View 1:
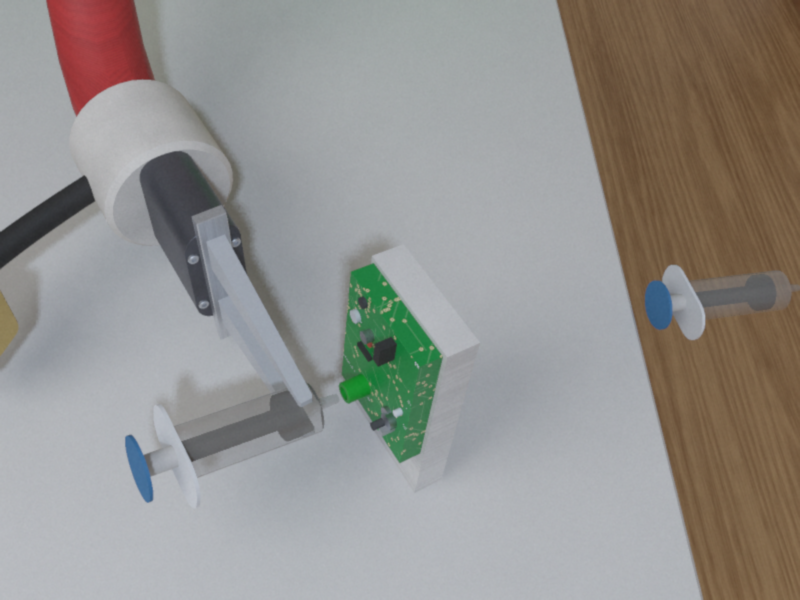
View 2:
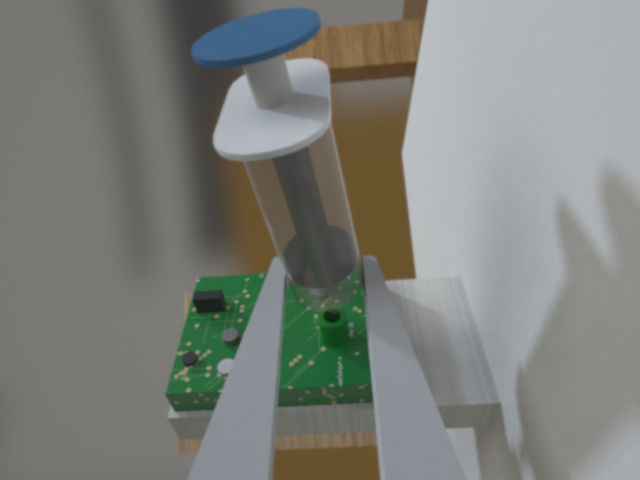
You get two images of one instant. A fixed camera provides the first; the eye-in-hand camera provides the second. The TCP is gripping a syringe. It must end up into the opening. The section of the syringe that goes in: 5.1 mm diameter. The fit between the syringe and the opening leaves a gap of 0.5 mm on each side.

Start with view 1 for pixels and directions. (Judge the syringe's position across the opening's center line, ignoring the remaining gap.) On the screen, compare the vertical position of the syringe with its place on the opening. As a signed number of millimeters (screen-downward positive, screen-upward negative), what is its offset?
+1 mm
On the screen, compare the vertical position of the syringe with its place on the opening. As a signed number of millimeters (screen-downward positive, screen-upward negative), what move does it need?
-1 mm
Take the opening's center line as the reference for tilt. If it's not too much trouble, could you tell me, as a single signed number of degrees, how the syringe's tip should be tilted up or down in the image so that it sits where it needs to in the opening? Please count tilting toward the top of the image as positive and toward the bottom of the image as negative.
+3.8°
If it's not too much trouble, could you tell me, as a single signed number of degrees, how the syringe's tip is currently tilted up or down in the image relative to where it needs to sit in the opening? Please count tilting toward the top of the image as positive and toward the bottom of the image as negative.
-3.8°
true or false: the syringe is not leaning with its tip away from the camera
false
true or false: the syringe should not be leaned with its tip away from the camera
true
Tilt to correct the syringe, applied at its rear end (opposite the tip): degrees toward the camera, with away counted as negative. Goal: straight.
-5.8°
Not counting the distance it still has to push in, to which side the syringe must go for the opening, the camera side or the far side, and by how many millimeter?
To the camera side, 1 mm.
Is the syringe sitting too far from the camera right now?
Yes
